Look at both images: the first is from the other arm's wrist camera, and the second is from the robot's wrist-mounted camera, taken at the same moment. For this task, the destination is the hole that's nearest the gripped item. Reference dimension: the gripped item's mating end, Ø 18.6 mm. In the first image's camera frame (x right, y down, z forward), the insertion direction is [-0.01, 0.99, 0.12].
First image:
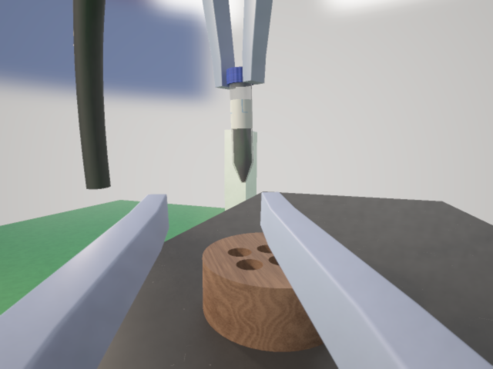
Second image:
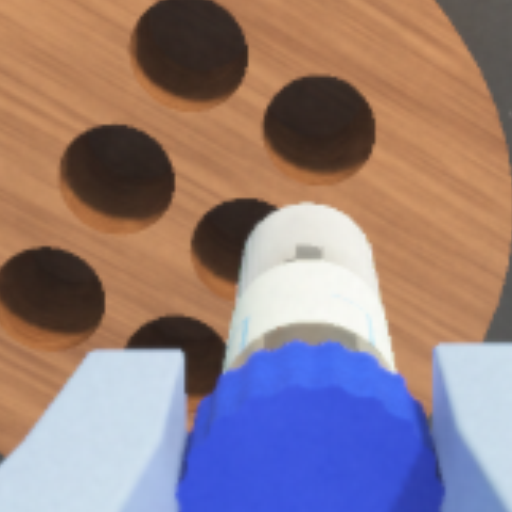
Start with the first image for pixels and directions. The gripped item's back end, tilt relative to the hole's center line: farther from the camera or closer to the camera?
Closer
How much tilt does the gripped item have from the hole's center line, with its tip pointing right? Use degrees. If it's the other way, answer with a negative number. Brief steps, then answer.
Tip at (243, 182)
50 mm back along its center line: (241, 124)
If it were straight, that would be at (243, 125)
The difference has a component of 1.9 px left
At about 1.16 px/mm, that's 1.9 / 1.16 = 1.6 mm
Its back end leans asin(1.6 / 50) = 2° that way, so its tip points right
Answer: 2
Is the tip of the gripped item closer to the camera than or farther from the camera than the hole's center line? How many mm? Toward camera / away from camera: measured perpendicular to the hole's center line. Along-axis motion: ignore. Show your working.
The first image: tip at (243, 182), hole at (239, 252)
The second image: tip at (307, 238), hole at (319, 131)
Let g be the gap along the axis, d the offset away from the first image's camera, and s the offset to the right in the first image
s ≈ 3.2 mm
In the first image it looks 60.6 mm out along the axis: 0.93 g + 0.36 d = 60.6
In the second image it looks 16.0 mm out along the axis: 0.23 g + 0.78 d + 0.57 s = 16.0
Solving: g = 65.6 mm, d = -1.2 mm
Answer: Closer, 1.2 mm
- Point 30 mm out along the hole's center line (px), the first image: (239, 220)
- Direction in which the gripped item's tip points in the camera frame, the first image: [0.03, 0.98, 0.18]
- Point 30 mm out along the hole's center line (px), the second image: (323, 171)
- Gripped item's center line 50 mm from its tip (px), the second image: (309, 344)
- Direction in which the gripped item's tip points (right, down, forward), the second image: [-0.11, -0.29, 0.95]
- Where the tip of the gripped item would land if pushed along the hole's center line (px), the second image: (302, 136)
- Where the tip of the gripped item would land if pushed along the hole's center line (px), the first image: (243, 252)
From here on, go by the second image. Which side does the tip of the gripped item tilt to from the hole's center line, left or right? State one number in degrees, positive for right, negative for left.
1
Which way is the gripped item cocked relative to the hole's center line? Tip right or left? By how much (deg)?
Right, 1°
